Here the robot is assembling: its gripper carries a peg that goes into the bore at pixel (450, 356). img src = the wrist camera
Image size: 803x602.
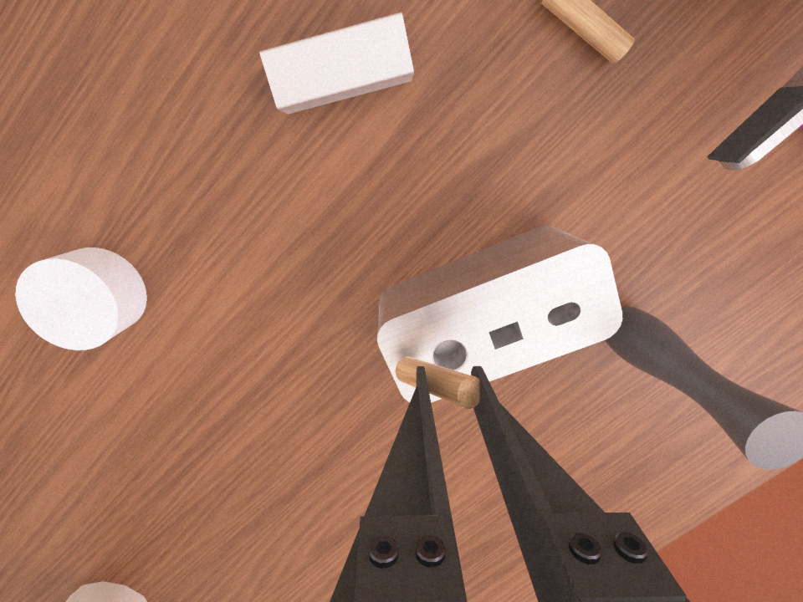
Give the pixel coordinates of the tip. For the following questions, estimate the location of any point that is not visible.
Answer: (406, 369)

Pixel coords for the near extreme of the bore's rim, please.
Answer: (447, 341)

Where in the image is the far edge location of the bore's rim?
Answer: (452, 370)

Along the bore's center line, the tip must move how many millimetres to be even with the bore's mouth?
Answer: 6.2 mm

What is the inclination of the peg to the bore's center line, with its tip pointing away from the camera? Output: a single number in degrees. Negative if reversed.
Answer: 9

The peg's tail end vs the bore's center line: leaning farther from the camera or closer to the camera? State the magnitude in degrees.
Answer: 9 deg closer

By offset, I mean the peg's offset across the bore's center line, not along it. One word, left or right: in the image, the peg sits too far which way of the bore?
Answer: left

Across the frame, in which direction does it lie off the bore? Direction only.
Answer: left

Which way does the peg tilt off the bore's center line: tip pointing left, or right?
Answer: Left

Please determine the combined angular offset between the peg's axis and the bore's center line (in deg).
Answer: 33
